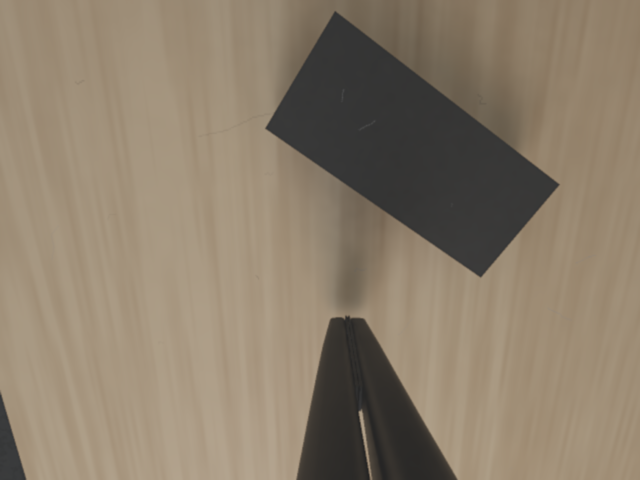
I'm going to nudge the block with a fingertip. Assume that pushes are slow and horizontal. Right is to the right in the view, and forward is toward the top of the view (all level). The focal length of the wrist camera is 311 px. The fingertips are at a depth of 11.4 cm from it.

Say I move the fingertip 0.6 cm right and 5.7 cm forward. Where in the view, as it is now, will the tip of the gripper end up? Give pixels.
(368, 164)

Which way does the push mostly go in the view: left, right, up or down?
up

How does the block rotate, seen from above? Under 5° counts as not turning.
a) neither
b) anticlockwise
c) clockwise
c

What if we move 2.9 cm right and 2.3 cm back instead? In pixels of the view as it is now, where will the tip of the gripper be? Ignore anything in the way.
(421, 379)

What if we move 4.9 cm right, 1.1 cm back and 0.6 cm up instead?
(485, 362)
